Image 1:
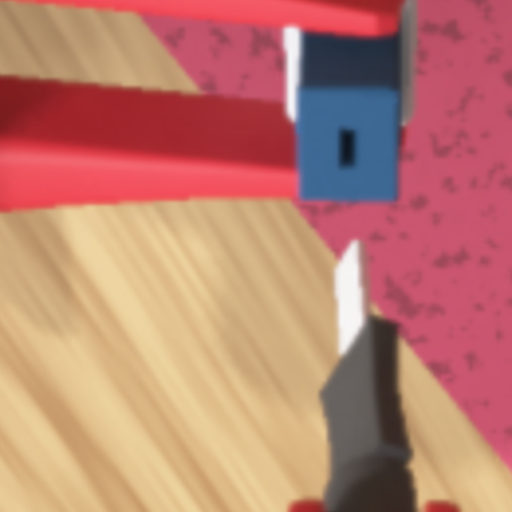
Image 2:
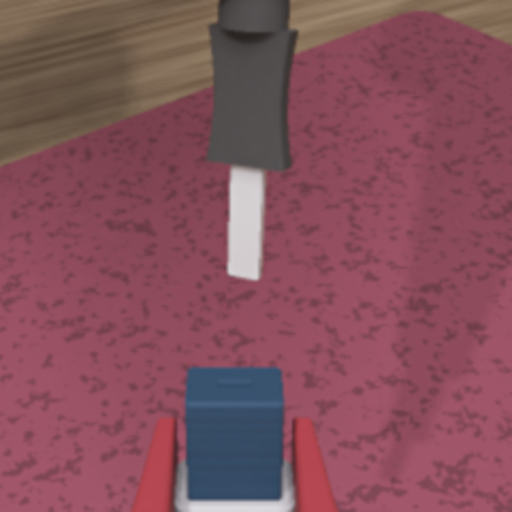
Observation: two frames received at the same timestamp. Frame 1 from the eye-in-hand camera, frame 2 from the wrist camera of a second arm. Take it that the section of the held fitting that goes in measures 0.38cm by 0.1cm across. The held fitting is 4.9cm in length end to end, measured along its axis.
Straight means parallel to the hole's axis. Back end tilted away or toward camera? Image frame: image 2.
away
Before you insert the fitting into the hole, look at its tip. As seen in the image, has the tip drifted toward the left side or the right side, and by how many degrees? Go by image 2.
The left side, 2 degrees
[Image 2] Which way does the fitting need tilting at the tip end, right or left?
Right
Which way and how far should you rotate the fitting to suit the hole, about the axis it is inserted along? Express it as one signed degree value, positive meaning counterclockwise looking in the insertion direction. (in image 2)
+26°
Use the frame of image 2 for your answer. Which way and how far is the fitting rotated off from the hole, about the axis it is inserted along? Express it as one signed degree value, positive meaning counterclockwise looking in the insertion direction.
-26°
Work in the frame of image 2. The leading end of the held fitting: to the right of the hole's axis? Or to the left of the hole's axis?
Right
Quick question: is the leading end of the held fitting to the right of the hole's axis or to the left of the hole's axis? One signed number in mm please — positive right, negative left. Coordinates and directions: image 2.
1.2
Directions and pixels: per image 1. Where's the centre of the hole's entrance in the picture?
(348, 149)
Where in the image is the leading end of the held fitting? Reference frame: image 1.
(350, 256)
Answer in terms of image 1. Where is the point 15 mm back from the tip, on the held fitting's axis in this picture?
(360, 374)
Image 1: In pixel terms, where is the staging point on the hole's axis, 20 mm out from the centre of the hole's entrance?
(343, 286)
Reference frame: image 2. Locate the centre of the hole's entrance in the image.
(234, 383)
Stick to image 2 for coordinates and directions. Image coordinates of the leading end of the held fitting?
(244, 275)
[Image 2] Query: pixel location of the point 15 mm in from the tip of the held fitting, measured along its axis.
(249, 148)
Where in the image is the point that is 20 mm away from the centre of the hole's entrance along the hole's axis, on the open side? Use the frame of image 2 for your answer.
(234, 231)
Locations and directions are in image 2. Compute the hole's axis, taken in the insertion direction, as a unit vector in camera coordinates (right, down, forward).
[0.00, 0.88, 0.48]
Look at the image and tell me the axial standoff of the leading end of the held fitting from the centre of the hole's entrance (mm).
14.2
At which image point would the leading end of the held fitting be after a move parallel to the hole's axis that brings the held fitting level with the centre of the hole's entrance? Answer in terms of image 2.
(244, 381)
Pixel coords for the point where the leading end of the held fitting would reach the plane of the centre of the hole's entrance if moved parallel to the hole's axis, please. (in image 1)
(353, 160)
